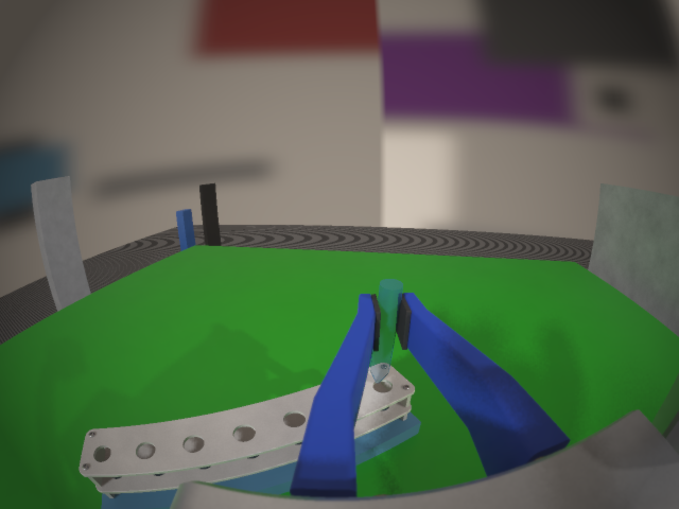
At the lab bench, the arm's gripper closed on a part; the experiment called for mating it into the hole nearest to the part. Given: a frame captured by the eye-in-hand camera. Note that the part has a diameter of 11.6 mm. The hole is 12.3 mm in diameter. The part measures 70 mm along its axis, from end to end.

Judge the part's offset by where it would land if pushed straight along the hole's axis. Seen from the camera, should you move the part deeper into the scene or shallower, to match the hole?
Shallower
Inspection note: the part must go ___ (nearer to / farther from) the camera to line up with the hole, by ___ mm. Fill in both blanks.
Nearer to, 3.2 mm
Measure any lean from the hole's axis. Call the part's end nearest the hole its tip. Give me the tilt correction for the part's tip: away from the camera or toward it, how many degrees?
Toward the camera, 5°
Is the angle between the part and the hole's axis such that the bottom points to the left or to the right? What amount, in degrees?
Left, 3 deg
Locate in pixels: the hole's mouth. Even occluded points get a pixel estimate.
(382, 385)
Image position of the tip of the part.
(377, 381)
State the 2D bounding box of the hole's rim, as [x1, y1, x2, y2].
[372, 379, 392, 392]
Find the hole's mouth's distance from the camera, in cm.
17.7 cm
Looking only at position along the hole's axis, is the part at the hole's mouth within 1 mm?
Yes
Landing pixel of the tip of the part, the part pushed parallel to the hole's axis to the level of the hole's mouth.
(377, 382)
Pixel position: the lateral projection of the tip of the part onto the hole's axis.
(382, 385)
